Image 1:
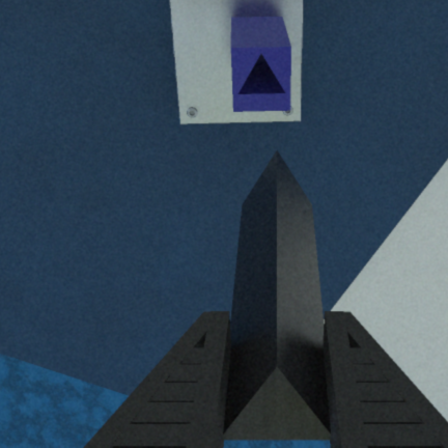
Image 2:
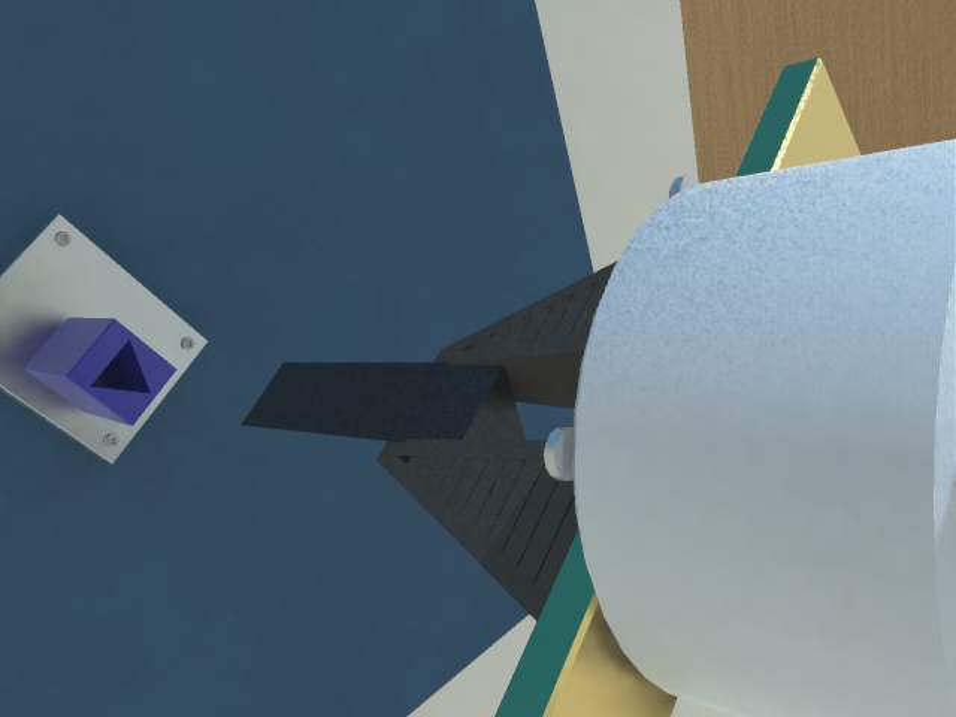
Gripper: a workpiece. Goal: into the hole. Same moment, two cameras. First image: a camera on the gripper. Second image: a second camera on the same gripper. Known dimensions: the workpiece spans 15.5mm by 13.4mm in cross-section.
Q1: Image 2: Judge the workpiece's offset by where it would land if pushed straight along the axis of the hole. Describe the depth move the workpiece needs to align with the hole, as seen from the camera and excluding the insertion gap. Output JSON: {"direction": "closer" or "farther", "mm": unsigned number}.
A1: {"direction": "closer", "mm": 3.0}
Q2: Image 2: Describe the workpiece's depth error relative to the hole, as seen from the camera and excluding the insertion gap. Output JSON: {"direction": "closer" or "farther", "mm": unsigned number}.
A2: {"direction": "farther", "mm": 3.0}
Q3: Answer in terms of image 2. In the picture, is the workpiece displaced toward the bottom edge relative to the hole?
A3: Yes
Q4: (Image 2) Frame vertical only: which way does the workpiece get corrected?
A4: Toward the top
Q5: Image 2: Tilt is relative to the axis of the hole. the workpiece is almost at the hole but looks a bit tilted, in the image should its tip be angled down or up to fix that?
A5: its tip should be angled up.
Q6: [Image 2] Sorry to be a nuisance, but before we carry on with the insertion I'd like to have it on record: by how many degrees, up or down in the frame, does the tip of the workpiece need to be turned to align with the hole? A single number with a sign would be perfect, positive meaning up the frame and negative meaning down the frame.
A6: +3°
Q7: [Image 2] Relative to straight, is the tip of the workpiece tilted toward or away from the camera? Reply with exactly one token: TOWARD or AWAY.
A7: TOWARD
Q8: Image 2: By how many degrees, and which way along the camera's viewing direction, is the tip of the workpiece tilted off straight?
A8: 2° toward the camera
